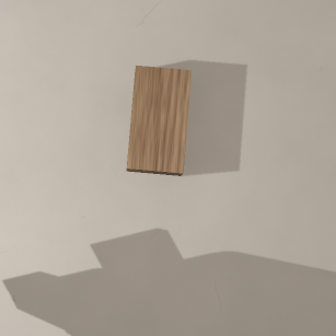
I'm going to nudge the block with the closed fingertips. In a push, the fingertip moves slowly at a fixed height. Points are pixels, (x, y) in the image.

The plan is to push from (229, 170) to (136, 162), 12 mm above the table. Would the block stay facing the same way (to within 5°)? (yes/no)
no
